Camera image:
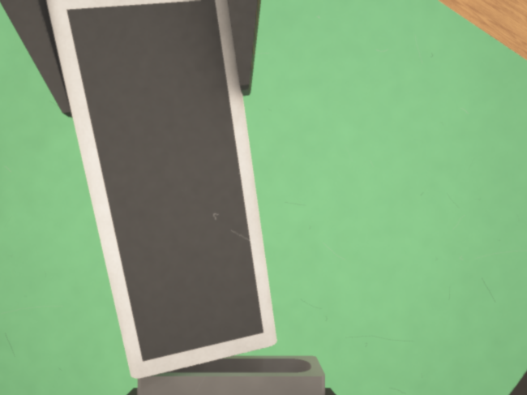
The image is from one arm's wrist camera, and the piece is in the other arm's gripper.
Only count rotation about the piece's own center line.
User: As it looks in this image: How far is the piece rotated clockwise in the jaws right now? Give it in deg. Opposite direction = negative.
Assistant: -15
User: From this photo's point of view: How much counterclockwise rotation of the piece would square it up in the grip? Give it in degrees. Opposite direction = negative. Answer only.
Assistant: -15
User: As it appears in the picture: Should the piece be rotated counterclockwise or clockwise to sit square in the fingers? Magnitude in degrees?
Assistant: clockwise, 15 deg
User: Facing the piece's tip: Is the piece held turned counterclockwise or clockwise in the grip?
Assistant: clockwise
